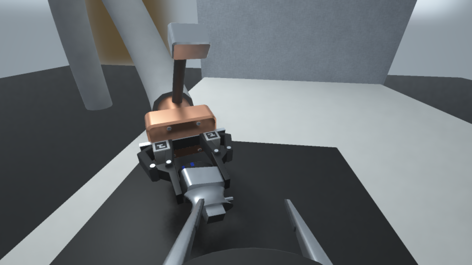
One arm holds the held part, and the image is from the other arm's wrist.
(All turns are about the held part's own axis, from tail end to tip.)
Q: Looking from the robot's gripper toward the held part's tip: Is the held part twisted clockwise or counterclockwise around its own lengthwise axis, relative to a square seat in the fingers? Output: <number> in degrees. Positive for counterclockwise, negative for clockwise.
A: +15

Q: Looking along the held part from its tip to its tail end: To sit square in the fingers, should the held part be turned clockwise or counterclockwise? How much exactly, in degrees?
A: counterclockwise, 15°

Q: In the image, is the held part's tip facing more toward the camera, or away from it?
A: toward
